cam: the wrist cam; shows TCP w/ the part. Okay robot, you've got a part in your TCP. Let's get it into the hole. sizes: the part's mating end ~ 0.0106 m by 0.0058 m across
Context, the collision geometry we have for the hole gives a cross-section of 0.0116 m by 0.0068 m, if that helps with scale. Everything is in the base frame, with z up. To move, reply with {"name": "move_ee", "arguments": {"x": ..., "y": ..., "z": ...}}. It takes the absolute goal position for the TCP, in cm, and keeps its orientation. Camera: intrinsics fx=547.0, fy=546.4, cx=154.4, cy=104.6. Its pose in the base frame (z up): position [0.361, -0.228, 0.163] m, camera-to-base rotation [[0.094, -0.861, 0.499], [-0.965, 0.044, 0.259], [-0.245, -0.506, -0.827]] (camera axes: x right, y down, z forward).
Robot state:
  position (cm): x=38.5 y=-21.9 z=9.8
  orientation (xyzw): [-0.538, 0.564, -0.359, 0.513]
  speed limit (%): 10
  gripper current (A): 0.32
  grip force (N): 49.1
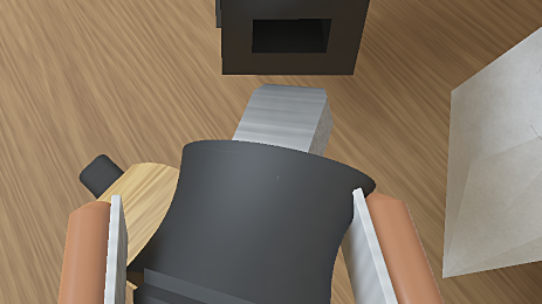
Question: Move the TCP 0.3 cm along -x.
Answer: {"name": "move_ee", "arguments": {"x": 38.2, "y": -21.9, "z": 9.8}}
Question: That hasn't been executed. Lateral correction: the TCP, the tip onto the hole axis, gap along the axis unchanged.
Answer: {"name": "move_ee", "arguments": {"x": 38.6, "y": -21.9, "z": 10.0}}
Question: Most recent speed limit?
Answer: 10%
